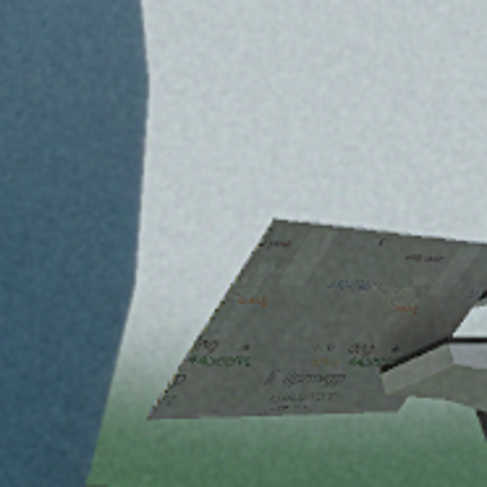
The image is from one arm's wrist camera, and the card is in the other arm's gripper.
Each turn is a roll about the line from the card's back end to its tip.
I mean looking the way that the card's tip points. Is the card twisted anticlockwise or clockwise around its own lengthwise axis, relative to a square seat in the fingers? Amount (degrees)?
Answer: clockwise, 28 degrees
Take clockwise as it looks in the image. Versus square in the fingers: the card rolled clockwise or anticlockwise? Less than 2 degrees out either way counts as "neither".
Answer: anticlockwise
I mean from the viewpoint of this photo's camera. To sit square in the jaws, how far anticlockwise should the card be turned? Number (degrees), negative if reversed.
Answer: -28
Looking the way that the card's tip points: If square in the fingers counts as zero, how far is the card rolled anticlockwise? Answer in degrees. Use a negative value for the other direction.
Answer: -28
